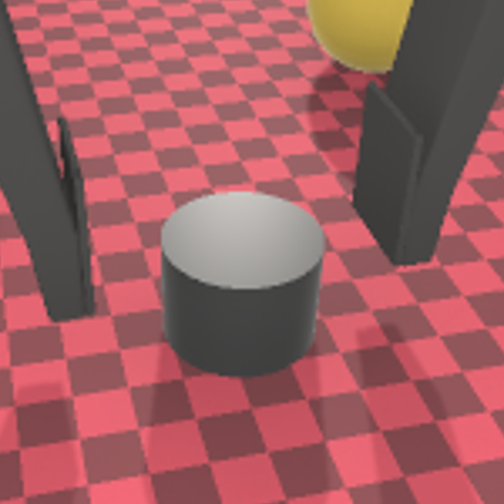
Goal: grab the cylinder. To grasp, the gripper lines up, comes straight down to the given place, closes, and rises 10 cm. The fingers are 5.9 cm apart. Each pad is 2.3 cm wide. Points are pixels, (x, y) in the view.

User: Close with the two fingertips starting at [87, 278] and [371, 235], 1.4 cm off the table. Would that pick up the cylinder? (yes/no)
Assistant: yes
